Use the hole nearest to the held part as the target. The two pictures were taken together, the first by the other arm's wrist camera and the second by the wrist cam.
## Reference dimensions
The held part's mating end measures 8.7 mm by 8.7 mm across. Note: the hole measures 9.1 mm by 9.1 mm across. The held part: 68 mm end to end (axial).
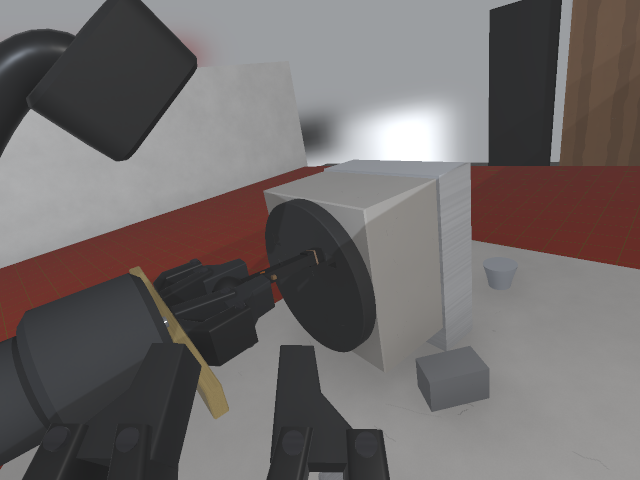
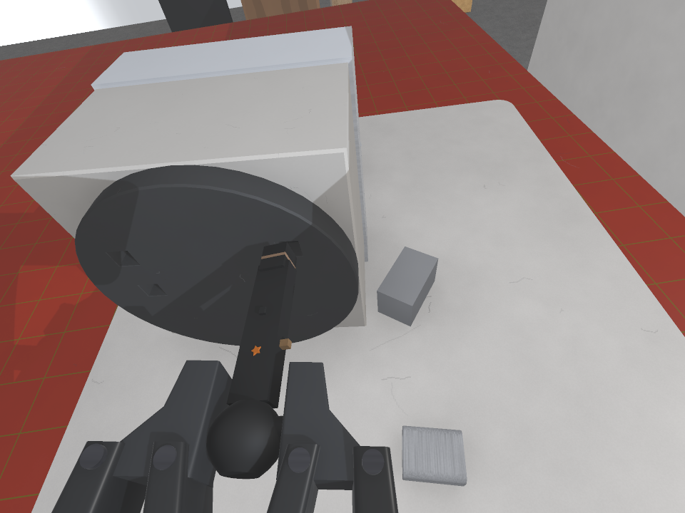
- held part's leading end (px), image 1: x=319, y=254
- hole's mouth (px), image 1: x=331, y=260
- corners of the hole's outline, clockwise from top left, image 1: x=325, y=252, x=334, y=256, x=336, y=269, x=327, y=265
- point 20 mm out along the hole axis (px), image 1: x=306, y=273
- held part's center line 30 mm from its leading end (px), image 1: x=278, y=271
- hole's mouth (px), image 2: x=288, y=249
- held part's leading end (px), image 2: x=280, y=251
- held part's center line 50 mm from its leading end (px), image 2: x=254, y=393
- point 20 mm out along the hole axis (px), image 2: x=282, y=292
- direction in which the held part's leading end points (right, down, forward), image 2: [0.02, -0.75, 0.66]
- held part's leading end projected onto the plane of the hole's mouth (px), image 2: x=283, y=235
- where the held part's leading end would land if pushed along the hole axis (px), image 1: x=328, y=249
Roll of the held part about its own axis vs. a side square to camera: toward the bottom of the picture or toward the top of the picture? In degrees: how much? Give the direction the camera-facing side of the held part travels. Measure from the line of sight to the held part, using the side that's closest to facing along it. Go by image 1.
Unclear from this view: somewhere between 5.0° up and 29.0° down. I'd look again from closer, or from another side.
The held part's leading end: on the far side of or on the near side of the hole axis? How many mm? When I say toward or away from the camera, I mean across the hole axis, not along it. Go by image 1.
near side, 3.8 mm
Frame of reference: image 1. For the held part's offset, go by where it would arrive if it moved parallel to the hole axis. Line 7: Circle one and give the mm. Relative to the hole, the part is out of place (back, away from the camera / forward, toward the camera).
Forward, toward the camera, 3.8 mm
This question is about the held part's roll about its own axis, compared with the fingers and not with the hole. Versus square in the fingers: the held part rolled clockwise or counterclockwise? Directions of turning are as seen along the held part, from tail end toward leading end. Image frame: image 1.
counterclockwise
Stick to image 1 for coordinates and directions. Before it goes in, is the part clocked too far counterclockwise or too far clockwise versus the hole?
counterclockwise
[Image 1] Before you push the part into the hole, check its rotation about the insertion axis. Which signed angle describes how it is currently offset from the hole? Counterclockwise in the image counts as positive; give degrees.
+11.4°
